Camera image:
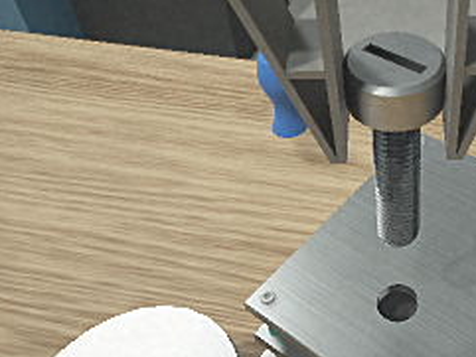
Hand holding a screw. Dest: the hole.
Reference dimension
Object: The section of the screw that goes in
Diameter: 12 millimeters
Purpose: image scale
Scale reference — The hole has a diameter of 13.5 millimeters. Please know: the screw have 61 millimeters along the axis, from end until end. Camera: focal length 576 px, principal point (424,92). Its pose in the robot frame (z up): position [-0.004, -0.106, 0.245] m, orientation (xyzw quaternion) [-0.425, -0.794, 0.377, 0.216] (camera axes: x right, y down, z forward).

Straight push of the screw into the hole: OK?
Yes. It's lined up and straight, so guide it straight in.
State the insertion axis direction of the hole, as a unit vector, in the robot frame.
[0.00, 0.00, -1.00]
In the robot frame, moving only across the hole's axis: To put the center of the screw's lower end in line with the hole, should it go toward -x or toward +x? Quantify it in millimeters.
+x, 0.3 mm
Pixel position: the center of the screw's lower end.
(398,231)
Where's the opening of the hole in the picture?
(397,302)
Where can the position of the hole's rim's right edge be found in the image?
(418,302)
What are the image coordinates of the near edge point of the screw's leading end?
(398,248)
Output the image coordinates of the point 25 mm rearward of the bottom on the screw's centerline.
(397,172)
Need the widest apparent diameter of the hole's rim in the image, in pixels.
42 px
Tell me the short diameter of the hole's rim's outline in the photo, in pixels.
38 px
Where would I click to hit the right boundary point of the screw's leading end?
(418,231)
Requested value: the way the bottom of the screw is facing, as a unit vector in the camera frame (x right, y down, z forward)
[-0.01, 0.77, 0.64]
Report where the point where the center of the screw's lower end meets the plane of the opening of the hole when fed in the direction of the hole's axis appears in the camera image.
(399,302)
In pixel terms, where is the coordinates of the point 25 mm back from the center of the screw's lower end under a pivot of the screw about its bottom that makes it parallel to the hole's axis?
(398,170)
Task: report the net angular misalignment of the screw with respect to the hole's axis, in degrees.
1°
